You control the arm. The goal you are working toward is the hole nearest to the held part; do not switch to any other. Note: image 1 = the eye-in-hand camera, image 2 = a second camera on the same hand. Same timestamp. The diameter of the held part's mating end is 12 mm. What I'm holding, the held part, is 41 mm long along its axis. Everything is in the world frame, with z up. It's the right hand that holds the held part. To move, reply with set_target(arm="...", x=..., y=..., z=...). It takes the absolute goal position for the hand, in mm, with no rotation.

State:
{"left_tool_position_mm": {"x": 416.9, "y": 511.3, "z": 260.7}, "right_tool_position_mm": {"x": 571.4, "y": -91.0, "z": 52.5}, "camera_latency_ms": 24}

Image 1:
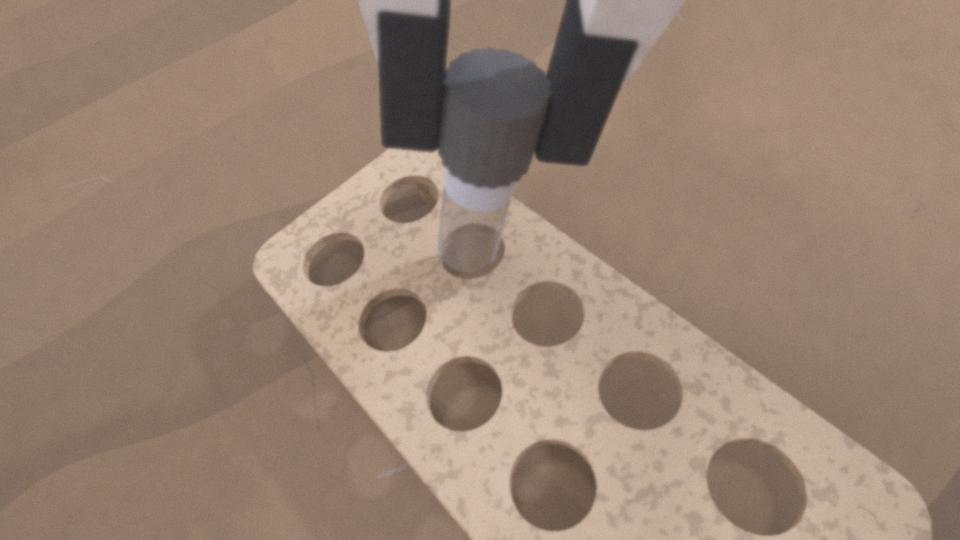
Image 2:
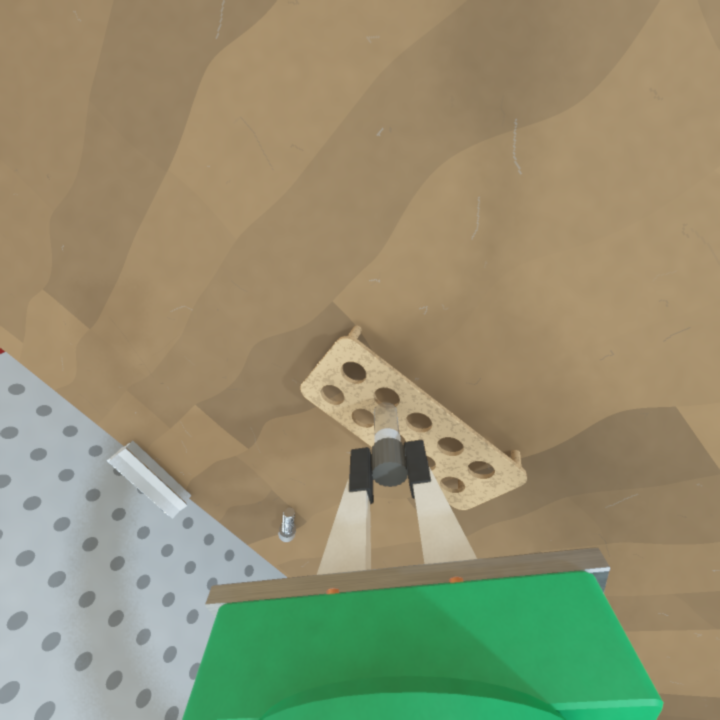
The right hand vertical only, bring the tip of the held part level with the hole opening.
set_target(arm="right", x=571.4, y=-91.0, z=46.7)

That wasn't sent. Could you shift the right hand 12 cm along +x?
set_target(arm="right", x=691.4, y=-91.0, z=52.5)
